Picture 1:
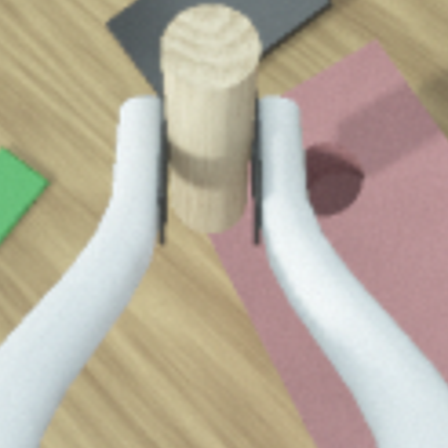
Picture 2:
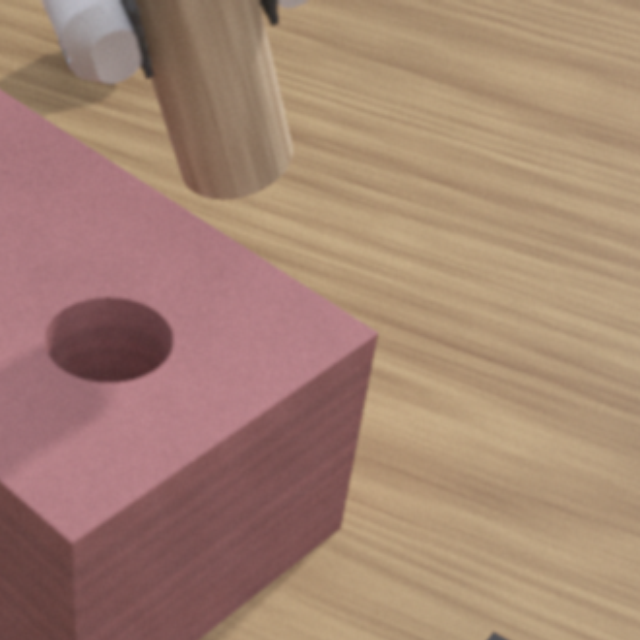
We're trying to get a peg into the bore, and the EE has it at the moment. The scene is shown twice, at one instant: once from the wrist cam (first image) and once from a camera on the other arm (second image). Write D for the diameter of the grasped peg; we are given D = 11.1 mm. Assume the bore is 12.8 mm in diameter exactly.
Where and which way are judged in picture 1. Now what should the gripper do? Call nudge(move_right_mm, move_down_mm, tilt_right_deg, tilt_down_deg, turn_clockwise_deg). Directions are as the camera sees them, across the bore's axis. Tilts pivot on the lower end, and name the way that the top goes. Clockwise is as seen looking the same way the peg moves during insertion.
nudge(14.8, -6.8, -17, 1, 0)
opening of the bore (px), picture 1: [323, 179]
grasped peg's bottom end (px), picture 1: [210, 198]
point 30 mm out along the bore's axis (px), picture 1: [279, 96]
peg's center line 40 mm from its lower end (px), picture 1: [210, 66]
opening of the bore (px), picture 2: [109, 338]
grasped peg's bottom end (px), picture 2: [236, 160]
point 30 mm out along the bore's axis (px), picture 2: [107, 61]
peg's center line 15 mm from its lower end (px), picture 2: [200, 29]
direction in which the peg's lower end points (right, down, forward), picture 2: [0.23, 0.58, 0.78]
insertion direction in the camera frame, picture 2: [-0.04, 0.68, 0.73]
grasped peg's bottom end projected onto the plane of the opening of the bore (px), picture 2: [227, 271]
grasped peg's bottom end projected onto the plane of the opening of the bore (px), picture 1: [234, 229]
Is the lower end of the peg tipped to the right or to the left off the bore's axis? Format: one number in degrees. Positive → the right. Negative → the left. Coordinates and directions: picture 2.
16
